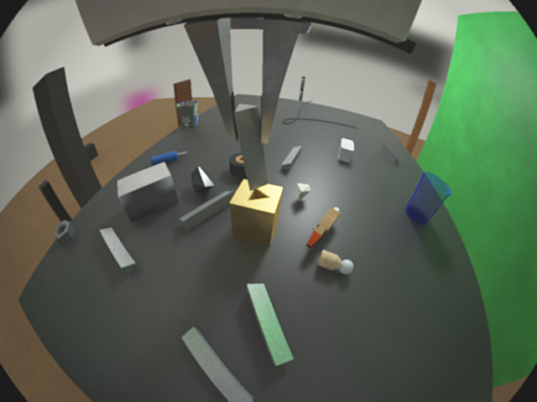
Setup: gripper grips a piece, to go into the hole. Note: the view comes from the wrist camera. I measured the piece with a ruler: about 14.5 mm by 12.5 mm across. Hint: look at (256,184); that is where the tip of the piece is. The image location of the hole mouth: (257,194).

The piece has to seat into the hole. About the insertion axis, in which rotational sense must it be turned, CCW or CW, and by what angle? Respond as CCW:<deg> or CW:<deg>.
CW:10
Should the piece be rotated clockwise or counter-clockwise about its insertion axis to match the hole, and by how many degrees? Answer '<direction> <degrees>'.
clockwise 10
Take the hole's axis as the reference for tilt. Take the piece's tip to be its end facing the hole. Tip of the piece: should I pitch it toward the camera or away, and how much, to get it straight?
Toward, 5°
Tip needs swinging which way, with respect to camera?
Toward the camera.
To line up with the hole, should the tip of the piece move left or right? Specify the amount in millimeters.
right, 1.0 mm
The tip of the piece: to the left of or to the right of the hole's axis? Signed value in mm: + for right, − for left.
-1.0
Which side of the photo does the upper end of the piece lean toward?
The left.
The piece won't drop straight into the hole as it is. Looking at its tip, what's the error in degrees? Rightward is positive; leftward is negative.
+9°
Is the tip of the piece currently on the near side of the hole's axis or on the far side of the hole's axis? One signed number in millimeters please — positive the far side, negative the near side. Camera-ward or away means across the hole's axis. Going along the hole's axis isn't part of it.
-3.8
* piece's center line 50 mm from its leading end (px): (246,123)
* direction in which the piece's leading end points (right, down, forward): [0.08, 0.67, 0.74]
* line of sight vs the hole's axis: 49°
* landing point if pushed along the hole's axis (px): (256,197)
